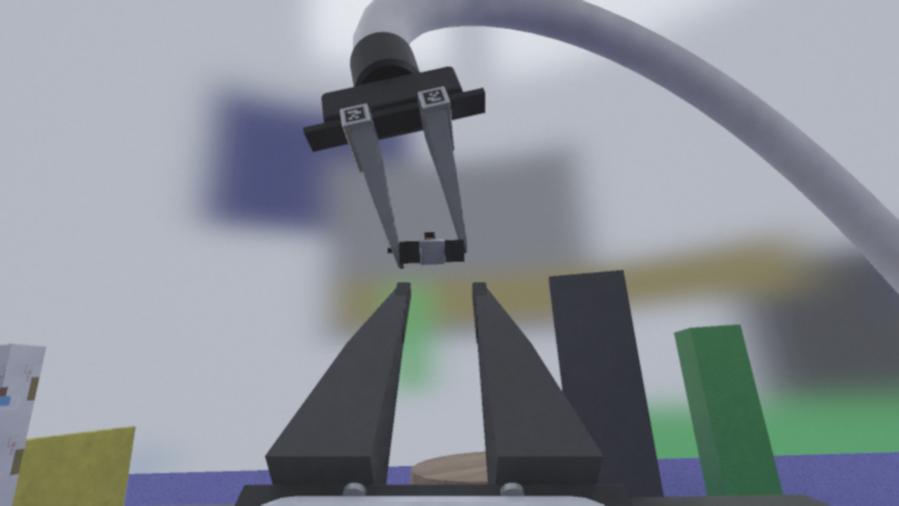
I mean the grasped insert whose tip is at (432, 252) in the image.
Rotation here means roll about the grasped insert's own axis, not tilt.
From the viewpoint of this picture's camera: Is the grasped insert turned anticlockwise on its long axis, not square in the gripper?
No

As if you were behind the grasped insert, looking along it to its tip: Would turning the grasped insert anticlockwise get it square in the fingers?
No
